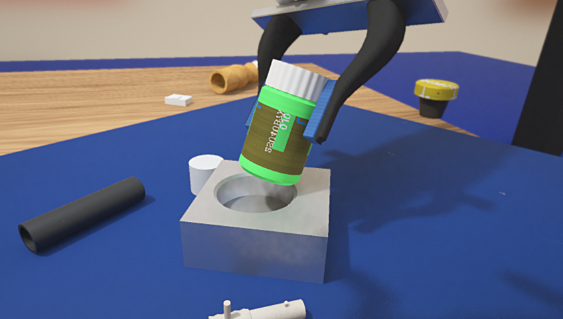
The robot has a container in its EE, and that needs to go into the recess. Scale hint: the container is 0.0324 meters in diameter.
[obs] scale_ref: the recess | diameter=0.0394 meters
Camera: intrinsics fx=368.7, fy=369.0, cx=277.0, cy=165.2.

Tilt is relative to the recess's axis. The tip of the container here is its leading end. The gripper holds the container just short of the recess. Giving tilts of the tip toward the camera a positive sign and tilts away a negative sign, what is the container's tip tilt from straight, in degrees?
+11°

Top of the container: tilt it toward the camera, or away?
Toward

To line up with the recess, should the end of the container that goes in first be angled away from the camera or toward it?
away

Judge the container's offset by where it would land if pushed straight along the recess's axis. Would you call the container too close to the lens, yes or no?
No

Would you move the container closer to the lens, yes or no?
Yes

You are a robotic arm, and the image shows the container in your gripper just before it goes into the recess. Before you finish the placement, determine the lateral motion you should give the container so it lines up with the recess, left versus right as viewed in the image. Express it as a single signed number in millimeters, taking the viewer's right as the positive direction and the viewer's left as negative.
-6 mm

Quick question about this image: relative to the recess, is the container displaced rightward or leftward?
It's displaced rightward.

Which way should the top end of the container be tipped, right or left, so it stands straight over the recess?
It should be tipped left.

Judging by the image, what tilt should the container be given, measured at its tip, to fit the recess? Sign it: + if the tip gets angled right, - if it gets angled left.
17°
